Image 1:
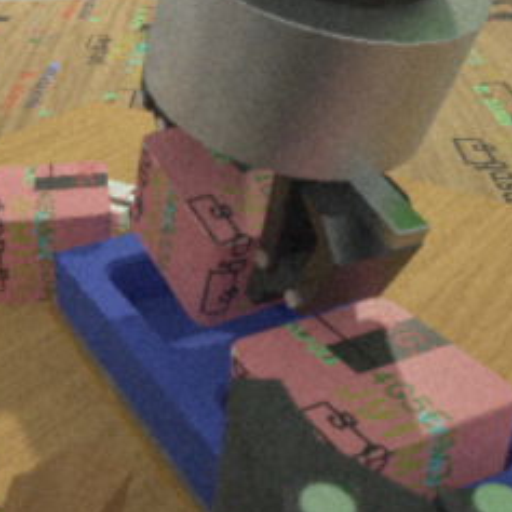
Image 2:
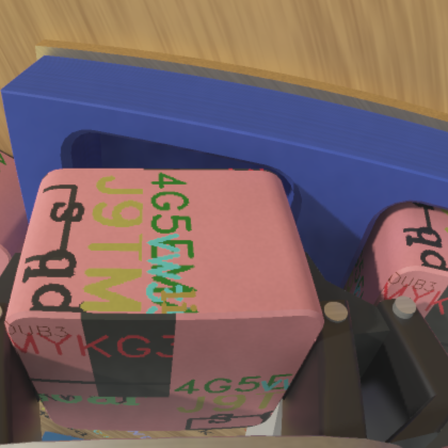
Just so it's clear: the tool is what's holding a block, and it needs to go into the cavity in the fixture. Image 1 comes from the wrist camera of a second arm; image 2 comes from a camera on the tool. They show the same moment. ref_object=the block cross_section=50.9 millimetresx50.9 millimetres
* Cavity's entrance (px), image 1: [212, 282]
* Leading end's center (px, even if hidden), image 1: [229, 251]
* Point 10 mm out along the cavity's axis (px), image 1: [212, 256]
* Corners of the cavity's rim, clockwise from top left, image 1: [100, 266], [241, 229], [336, 301], [175, 350]
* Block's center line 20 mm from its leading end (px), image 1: [240, 206]
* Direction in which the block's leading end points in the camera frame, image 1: [-0.04, 0.68, 0.73]
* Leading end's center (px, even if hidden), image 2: [160, 251]
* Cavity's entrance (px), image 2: [171, 240]
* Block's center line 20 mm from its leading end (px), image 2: [161, 323]
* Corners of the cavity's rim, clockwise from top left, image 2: [64, 131], [300, 180], [255, 324], [84, 278]
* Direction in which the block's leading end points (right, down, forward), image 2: [0.00, -0.66, 0.75]
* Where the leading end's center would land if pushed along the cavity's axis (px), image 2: [172, 223]
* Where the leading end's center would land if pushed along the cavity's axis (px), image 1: [228, 278]

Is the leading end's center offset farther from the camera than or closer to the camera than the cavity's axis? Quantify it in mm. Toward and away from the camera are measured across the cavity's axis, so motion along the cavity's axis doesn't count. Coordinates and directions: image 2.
6 mm closer

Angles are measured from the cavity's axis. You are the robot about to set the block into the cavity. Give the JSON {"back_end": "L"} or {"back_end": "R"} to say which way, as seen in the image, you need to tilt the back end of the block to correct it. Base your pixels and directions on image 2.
{"back_end": "L"}

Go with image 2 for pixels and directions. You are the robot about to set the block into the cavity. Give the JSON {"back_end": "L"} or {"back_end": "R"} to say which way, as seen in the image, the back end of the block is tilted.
{"back_end": "R"}

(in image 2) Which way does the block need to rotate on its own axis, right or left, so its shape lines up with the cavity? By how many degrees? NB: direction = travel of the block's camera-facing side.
0°
